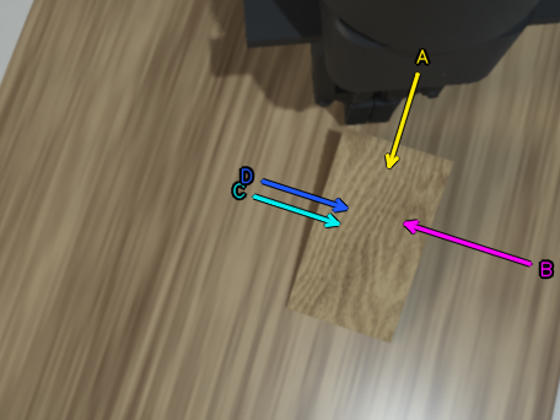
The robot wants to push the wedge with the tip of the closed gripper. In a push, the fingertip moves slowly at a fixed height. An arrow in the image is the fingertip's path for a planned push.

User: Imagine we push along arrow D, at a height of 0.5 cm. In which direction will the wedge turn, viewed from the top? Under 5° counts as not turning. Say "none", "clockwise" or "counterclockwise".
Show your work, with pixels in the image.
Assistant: The push goes from [263, 181] to [345, 208].
In the image, it goes mostly right.
The center of mass is at [373, 215].
The push's line passes through the center of mass.
Pushing right, through the center of mass, slides it with almost no turn.
Answer: none
